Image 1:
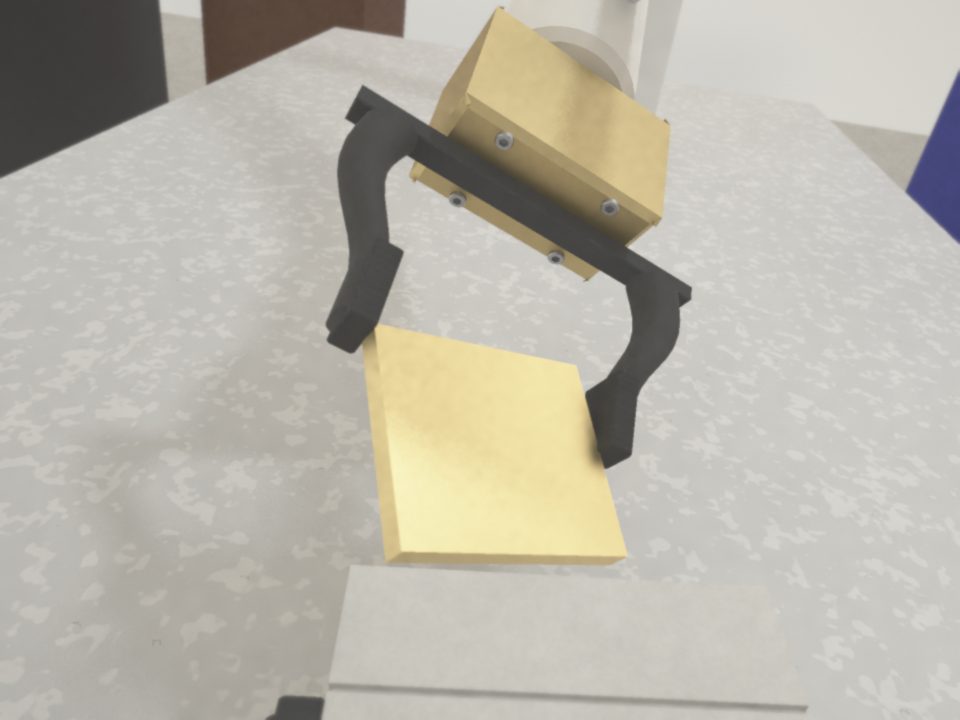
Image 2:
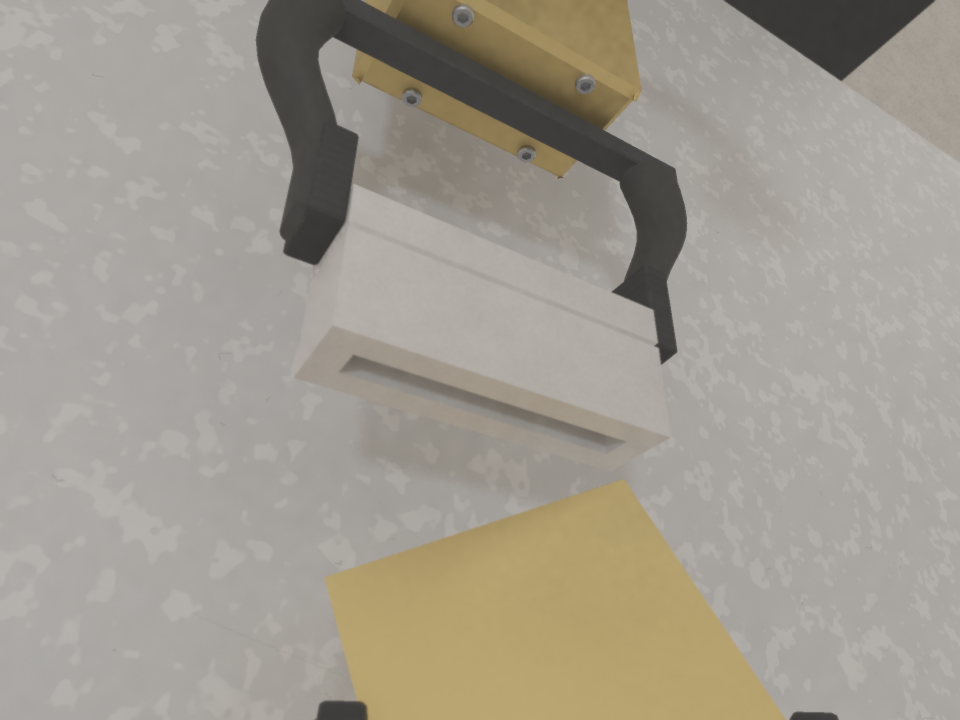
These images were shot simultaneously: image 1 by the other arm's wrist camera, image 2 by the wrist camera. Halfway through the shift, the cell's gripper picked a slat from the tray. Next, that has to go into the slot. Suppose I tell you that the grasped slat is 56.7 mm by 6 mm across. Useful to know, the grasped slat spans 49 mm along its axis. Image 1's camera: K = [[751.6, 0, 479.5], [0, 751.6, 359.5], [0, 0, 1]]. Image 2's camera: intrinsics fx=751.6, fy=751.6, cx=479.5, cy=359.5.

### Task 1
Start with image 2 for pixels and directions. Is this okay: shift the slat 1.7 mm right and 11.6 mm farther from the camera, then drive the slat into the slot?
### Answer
No. That move goes the wrong way. Tilt the slat's back end 22° left and 14° farther from the camera, pivoting on its leading end. Twist it 28° clockwise, as seen from its back end. Shift the slat 1.7 mm right and 11.6 mm closer to the camera. Then push it straight in.

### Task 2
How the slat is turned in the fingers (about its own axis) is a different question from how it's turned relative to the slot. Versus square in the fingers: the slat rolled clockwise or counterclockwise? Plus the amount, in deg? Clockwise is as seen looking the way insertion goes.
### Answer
counterclockwise, 3°

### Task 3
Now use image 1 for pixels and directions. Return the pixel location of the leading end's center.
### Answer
(517, 559)

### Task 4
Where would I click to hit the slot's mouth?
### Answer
(553, 609)

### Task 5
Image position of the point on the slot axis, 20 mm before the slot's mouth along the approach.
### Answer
(546, 521)

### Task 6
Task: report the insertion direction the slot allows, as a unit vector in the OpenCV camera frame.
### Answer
[-0.01, 0.58, -0.81]

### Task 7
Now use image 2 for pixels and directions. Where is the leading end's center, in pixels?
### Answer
(482, 534)

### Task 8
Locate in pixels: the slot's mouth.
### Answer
(493, 409)

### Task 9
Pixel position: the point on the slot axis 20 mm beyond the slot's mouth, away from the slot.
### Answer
(492, 514)

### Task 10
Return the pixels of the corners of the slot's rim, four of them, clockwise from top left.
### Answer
(353, 354), (627, 441), (606, 454), (338, 372)

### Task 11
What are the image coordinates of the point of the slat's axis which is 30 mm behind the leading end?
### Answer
(554, 690)

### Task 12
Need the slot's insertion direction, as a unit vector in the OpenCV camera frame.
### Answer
[0.02, -0.84, 0.55]

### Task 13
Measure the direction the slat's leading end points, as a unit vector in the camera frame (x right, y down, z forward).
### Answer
[-0.36, -0.63, 0.69]

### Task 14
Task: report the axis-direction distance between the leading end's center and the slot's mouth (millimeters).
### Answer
19.2 mm

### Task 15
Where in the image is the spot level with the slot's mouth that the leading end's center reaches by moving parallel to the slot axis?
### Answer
(483, 438)

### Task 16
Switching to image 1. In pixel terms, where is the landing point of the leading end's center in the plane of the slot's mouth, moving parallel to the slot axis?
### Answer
(521, 645)

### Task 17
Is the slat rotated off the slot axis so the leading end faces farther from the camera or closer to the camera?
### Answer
farther

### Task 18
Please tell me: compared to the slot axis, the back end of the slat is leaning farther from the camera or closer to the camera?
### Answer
closer

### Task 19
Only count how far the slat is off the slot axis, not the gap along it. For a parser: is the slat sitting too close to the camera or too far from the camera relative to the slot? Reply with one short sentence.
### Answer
It is too far from the camera.

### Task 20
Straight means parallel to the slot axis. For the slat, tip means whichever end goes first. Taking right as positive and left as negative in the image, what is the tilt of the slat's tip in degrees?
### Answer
8°

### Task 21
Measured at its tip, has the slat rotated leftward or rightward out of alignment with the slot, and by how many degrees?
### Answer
Rightward, 8°
